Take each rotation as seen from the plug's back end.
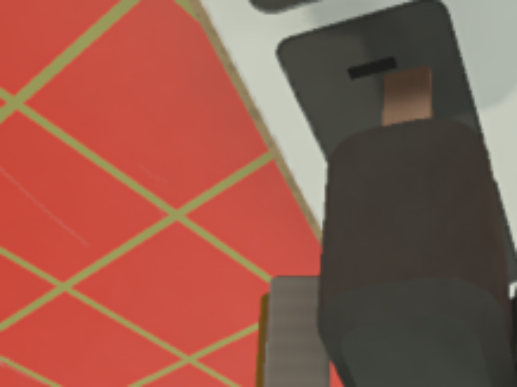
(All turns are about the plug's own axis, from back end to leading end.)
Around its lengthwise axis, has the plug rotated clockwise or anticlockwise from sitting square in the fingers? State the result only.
anticlockwise
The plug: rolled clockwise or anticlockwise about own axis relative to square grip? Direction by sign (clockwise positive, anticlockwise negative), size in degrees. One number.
-16
